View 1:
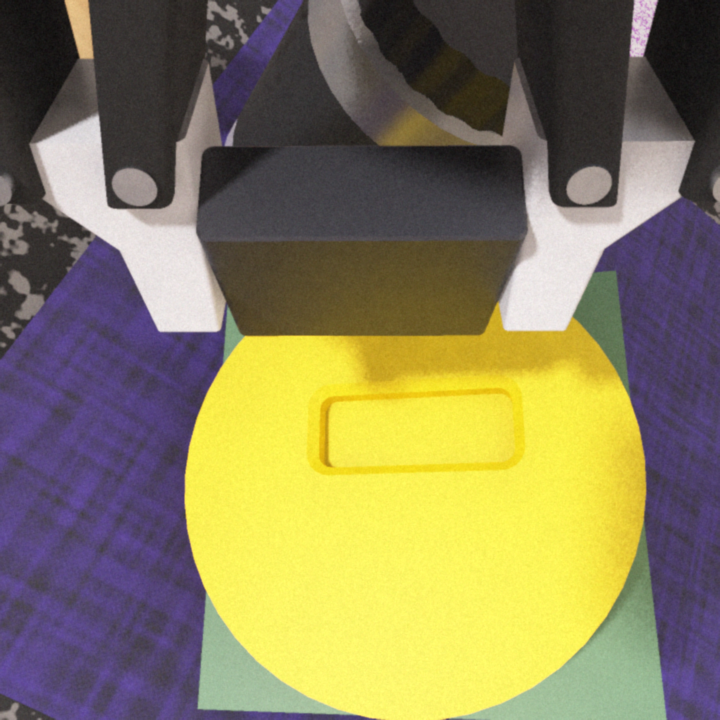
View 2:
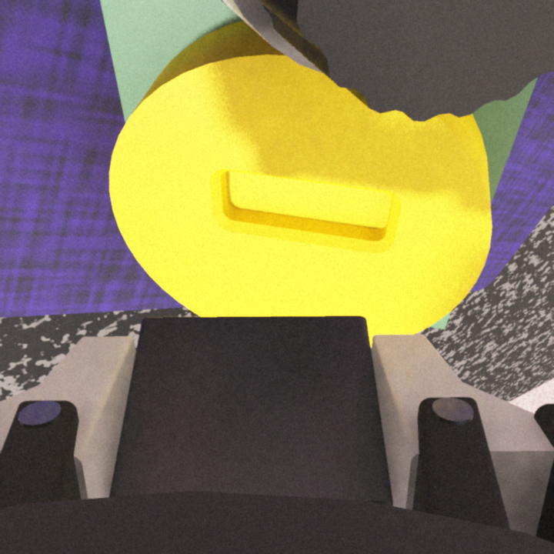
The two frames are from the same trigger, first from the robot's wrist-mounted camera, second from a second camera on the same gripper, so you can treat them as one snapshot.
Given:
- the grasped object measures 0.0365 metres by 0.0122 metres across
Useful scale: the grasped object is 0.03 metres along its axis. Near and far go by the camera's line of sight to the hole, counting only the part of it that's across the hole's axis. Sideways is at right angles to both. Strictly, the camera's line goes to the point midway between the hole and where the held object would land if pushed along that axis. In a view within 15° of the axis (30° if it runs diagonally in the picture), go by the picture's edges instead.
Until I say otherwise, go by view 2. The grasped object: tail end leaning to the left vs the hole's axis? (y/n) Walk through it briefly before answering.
Leading end at (255, 337)
20 mm back along its center line: (253, 448)
If it were straight, that would be at (224, 445)
The difference has a component of 28.7 px to the right
At about 6.88 px/mm, that's 28.7 / 6.88 = 4.2 mm
Its tail end leans asin(4.2 / 20) = 12° that way, so its leading end points to the left
So: No
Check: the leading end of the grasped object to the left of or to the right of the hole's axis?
Left
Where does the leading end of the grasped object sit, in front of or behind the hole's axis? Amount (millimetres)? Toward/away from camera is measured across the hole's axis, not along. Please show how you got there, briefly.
View 2: leading end at (255, 337), hole at (302, 212)
View 1: leading end at (362, 298), hole at (412, 425)
Let g be the gap along the axis, d the offset away from view 2's camera, and s the offset to the right in view 2
s ≈ -2.4 mm
In view 2 it looks 22.2 mm out along the axis: 0.66 g + 0.75 d + 0.01 s = 22.2
In view 1 it looks 20.0 mm out along the axis: 0.28 g - 0.74 d - 0.61 s = 20.0
Solving: g = 43.5 mm, d = -8.6 mm
So: In front, 8.6 mm
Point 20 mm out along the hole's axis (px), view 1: (395, 397)
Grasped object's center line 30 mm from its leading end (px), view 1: (361, 192)
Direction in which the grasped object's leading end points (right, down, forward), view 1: [0.00, 0.32, 0.95]
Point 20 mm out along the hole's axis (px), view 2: (285, 275)
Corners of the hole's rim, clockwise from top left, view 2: (217, 174), (393, 199), (383, 248), (221, 224)
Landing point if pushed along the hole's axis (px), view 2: (299, 181)
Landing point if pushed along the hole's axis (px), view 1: (406, 383)
